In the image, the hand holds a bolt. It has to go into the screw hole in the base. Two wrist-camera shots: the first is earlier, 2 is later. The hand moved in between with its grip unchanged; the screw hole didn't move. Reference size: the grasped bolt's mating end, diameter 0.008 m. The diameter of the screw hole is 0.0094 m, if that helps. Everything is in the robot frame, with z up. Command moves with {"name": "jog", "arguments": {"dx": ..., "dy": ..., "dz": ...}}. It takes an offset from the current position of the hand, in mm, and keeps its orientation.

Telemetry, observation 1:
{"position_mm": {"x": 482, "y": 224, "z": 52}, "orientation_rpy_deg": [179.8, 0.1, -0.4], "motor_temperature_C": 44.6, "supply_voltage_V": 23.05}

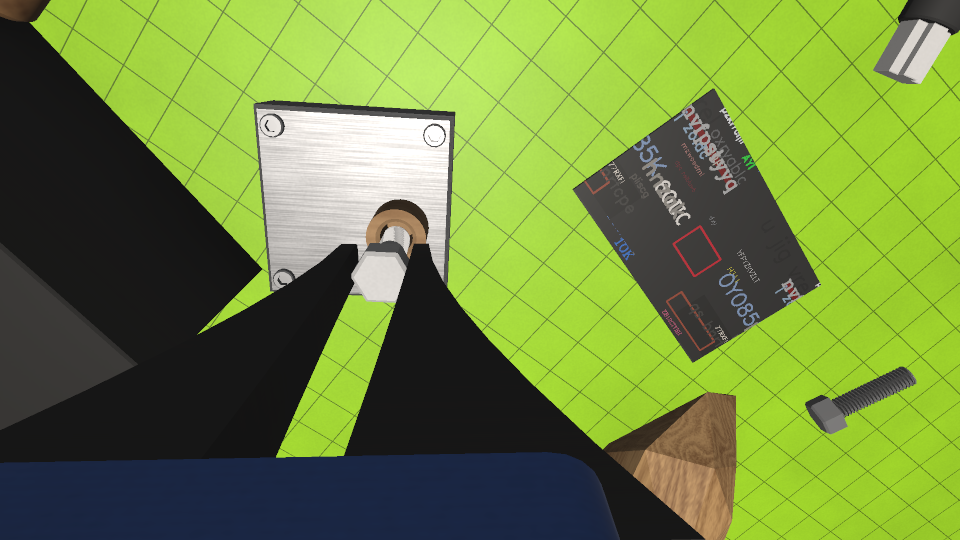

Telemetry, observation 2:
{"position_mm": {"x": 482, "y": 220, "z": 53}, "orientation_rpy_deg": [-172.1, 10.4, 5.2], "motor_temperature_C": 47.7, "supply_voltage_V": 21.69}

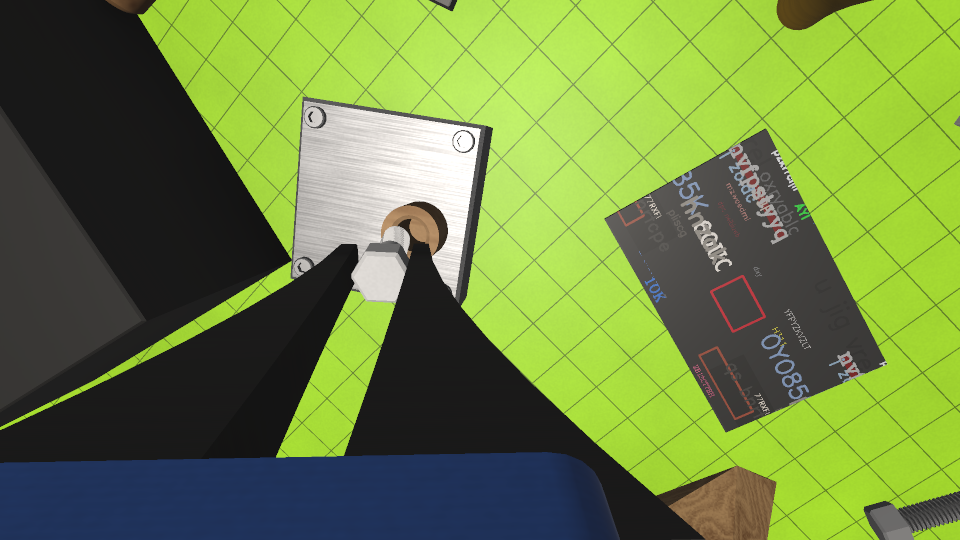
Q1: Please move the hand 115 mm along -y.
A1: {"name": "jog", "arguments": {"dx": 0, "dy": -115, "dz": 0}}
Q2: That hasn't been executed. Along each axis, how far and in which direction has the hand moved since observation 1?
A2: {"x": 0, "y": -4, "z": 1}
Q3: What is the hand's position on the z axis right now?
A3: 53
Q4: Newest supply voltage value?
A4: 21.69 V
